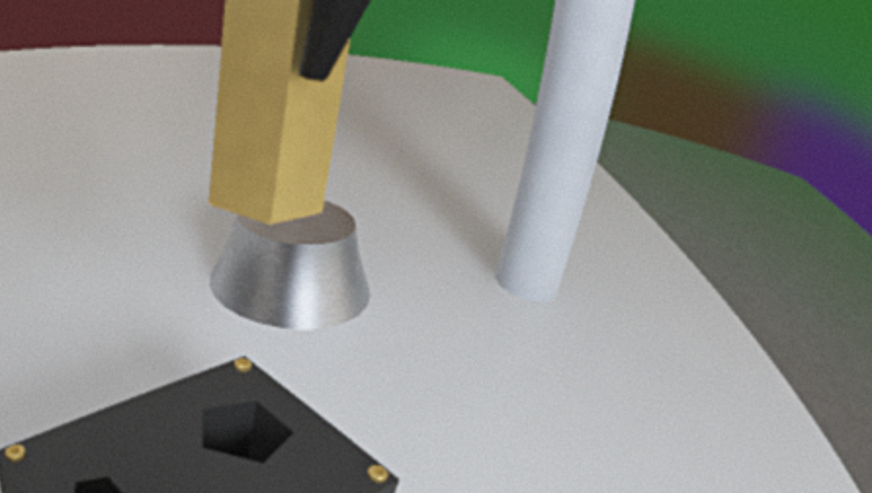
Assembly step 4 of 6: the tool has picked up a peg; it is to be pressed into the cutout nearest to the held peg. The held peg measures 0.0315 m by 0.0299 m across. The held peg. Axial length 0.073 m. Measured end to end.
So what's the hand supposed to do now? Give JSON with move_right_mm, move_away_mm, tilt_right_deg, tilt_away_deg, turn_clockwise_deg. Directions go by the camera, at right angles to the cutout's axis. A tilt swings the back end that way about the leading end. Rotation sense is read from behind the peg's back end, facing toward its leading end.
{"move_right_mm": 3.0, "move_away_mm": -6.9, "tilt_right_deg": 0, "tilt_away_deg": 0, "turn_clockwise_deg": -17}
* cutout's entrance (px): (243,429)
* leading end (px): (263,203)
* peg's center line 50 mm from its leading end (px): (284,28)
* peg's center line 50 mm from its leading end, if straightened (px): (284,28)
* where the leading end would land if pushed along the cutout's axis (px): (236,415)
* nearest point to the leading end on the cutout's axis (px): (273,214)
